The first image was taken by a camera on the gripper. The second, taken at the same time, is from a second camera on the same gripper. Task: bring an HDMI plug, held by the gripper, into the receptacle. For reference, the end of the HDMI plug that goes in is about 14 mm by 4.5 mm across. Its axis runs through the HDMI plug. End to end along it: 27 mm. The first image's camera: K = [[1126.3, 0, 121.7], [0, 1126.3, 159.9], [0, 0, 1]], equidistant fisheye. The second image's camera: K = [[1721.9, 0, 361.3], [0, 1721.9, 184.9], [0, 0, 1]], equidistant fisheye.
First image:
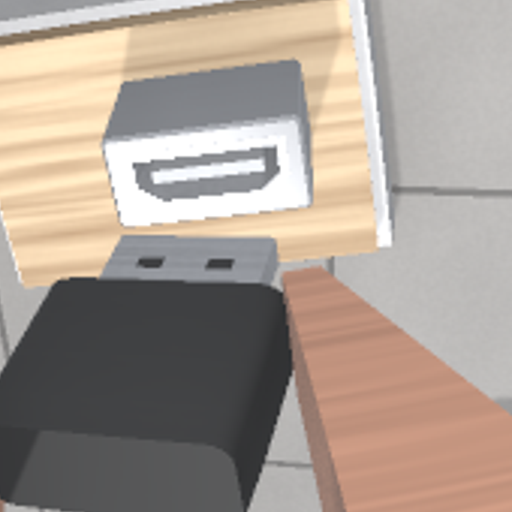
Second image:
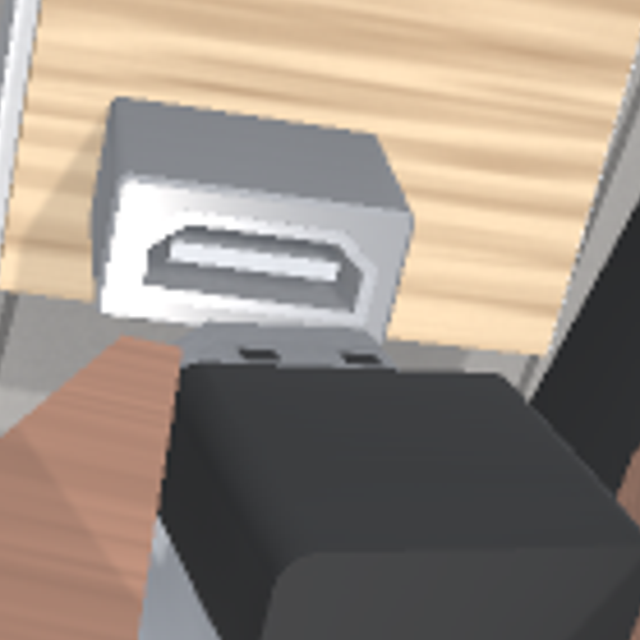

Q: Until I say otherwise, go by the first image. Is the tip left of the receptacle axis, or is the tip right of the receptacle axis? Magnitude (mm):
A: 1 mm right
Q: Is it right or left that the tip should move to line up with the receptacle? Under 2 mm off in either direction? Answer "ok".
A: ok
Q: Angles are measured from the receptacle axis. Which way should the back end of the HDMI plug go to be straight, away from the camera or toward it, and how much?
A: Toward the camera, 6 degrees.
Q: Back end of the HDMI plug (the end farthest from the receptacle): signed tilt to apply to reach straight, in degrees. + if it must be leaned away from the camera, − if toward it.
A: -6°
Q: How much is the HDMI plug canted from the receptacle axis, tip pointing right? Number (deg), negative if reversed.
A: 10
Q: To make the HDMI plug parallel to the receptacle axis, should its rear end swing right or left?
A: Right
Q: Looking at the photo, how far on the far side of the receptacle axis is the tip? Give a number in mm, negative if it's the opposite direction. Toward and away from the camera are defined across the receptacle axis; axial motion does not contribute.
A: 1
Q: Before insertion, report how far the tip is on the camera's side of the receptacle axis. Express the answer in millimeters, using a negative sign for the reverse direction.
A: -1
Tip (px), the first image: [202, 255]
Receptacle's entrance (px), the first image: [207, 175]
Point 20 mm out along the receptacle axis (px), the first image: [189, 291]
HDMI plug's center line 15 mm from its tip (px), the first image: [152, 368]
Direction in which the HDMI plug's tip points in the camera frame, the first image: [0.31, -0.52, 0.79]
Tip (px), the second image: [278, 357]
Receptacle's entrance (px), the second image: [255, 266]
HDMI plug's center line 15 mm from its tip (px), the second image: [372, 493]
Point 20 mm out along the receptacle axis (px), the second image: [297, 429]
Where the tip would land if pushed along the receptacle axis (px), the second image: [252, 255]
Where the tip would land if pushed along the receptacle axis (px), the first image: [212, 181]
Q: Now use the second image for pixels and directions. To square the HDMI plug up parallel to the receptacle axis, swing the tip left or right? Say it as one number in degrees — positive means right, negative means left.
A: 11
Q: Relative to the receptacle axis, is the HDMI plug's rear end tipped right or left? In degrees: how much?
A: 11° right
